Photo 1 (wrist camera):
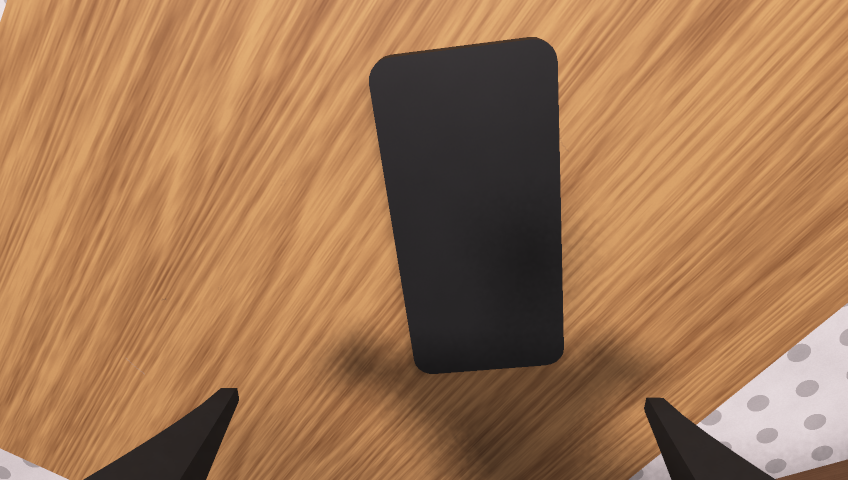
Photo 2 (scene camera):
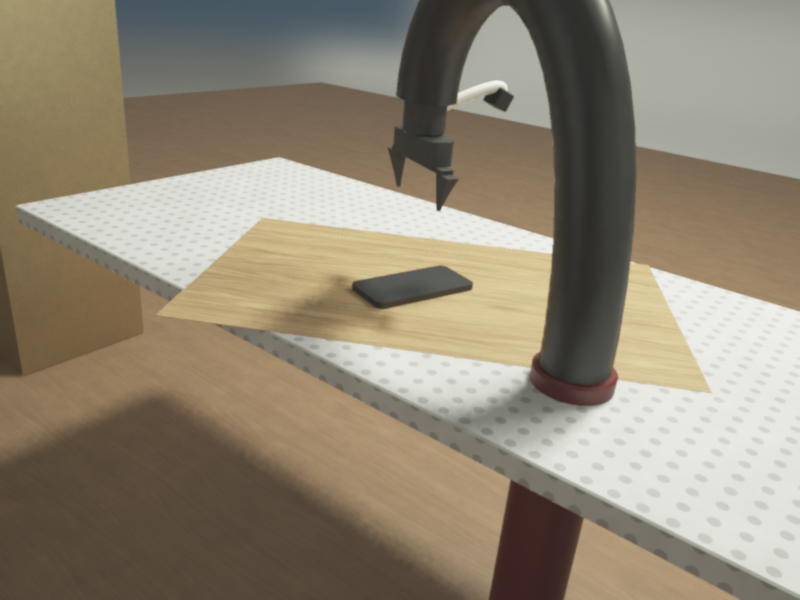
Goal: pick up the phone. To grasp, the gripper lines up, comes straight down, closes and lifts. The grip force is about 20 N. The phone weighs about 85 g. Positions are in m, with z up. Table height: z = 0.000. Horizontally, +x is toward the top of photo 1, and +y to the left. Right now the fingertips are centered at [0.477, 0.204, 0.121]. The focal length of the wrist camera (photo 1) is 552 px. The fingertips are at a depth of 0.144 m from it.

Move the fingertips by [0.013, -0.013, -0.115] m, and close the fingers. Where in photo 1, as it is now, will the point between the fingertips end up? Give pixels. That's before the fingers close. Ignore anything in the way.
[472, 194]

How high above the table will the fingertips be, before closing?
0.006 m

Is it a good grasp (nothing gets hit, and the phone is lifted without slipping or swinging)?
Yes

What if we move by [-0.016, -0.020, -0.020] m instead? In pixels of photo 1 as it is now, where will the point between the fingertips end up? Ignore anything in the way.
[504, 396]

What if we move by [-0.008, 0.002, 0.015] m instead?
[429, 468]
